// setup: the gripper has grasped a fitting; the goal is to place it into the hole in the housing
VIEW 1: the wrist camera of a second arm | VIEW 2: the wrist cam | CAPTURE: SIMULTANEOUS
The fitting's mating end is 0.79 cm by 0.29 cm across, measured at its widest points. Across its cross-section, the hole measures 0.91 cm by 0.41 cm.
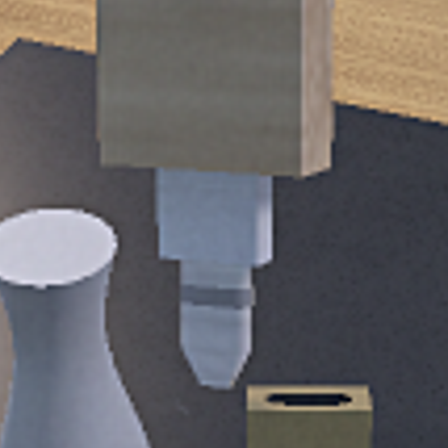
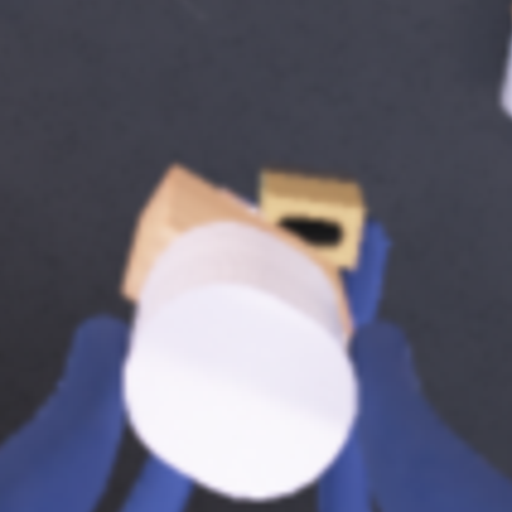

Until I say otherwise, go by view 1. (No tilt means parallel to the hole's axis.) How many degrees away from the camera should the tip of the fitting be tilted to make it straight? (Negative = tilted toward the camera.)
2°

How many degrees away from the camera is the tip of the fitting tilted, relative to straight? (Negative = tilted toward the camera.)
-2°

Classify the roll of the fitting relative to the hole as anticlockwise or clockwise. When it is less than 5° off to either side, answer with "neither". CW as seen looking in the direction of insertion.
Clockwise

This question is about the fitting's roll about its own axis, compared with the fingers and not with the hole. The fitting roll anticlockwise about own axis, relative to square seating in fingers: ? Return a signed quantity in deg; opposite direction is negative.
-31

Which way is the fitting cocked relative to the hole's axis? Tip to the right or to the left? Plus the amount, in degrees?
0°

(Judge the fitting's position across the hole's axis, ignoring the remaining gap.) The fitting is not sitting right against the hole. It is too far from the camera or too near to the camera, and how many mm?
Too far from the camera, by 2.3 mm.

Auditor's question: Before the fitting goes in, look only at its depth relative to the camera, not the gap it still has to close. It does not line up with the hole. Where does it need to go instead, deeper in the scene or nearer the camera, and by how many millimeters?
Nearer the camera, 2.3 mm
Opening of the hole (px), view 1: (308, 398)
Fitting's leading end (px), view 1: (216, 384)
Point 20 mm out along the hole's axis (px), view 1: (310, 208)
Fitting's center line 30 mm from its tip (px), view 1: (214, 93)
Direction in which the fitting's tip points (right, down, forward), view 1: [0.00, 0.95, 0.32]
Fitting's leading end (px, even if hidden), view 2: (238, 206)
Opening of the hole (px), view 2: (309, 231)
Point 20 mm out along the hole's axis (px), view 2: (315, 271)
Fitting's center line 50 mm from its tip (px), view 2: (239, 298)
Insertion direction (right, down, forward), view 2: [0.04, -0.29, 0.96]
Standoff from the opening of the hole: 0.8 mm
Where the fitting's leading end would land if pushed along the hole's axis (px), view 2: (238, 204)
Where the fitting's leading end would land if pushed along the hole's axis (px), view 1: (216, 392)

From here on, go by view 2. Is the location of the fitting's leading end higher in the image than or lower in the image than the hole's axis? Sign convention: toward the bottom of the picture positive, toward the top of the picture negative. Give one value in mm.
-3.5
